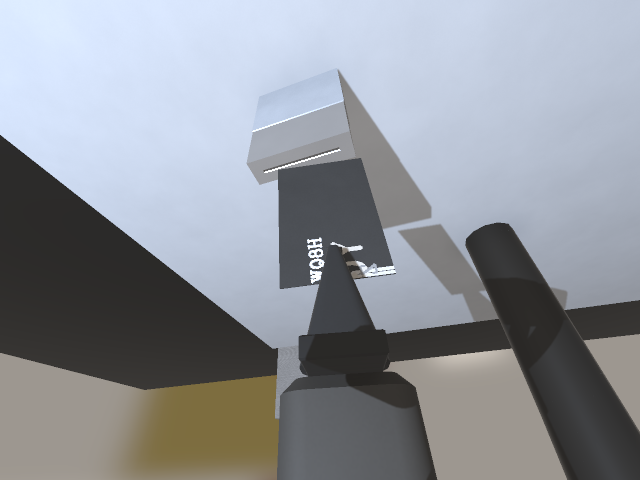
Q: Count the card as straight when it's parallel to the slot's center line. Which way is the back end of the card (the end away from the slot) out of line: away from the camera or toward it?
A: Away from the camera
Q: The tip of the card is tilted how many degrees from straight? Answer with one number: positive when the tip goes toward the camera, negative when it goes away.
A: +2°
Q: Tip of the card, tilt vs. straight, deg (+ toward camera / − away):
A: 2°
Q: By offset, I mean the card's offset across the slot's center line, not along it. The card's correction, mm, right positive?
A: -12.4 mm
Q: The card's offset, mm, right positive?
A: 12.4 mm
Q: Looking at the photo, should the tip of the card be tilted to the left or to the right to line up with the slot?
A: To the right.
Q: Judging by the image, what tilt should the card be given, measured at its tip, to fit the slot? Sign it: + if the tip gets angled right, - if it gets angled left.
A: 3°
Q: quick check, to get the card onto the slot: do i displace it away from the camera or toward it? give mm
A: away from the camera, 4.7 mm
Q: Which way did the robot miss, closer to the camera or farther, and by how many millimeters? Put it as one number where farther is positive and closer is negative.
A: -4.7 mm
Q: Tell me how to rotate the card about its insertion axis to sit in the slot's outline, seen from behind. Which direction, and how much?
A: Counterclockwise, 12 degrees
